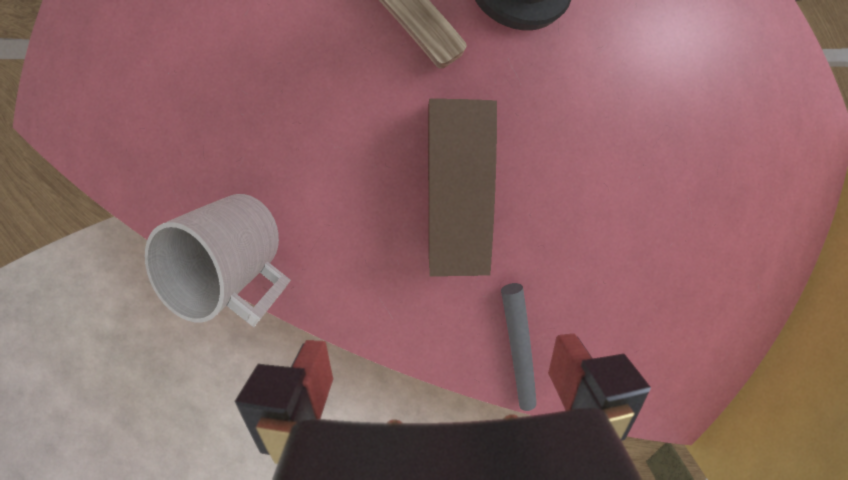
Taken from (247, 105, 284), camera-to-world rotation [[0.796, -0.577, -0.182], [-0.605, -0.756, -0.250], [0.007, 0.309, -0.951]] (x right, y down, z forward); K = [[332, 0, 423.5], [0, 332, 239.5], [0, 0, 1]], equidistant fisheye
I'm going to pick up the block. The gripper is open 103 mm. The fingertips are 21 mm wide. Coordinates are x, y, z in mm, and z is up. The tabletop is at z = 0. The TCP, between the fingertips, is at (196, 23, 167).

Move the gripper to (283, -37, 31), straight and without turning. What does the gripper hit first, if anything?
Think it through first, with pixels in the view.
Path of the gripper's tip: (442, 362) to (555, 249)
Height above the table: 167 mm to 31 mm
After 147 mm, a finger hits the block at (483, 246).
Answer: The block

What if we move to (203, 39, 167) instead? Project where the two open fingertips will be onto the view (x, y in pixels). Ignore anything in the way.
(315, 331) and (549, 326)

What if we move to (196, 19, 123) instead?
(352, 318) and (529, 314)

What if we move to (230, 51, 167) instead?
(339, 277) and (588, 271)

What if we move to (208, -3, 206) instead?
(378, 450) and (624, 424)

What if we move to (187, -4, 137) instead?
(363, 366) and (541, 360)

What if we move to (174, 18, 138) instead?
(321, 352) and (504, 351)

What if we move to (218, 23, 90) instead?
(383, 269) and (539, 266)
